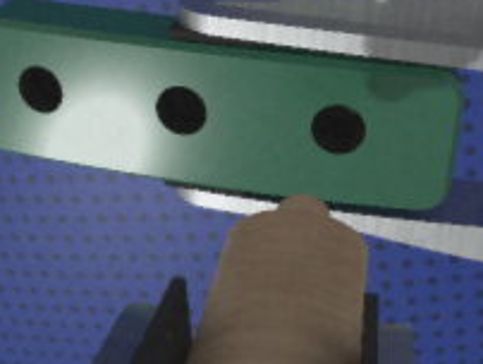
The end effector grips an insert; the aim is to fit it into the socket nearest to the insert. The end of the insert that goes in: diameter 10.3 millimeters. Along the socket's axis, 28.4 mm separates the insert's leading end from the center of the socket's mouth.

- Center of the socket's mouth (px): (338, 129)
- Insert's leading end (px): (303, 217)
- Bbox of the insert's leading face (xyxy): [276, 193, 330, 240]
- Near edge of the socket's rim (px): (343, 105)
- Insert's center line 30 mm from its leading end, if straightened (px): (280, 327)
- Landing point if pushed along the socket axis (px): (318, 146)
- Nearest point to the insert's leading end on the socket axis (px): (327, 199)
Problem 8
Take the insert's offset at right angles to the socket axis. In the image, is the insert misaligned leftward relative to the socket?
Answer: Yes
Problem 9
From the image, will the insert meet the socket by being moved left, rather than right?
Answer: No
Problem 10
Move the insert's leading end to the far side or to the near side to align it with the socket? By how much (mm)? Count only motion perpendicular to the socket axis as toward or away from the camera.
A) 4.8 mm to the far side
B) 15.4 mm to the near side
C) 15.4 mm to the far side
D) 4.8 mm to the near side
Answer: D
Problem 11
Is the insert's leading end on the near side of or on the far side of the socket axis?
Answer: Far side
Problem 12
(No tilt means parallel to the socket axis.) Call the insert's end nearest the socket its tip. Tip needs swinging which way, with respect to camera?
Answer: Toward the camera.
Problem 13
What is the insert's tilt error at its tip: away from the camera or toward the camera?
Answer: The tip is off by 2° away from the camera.
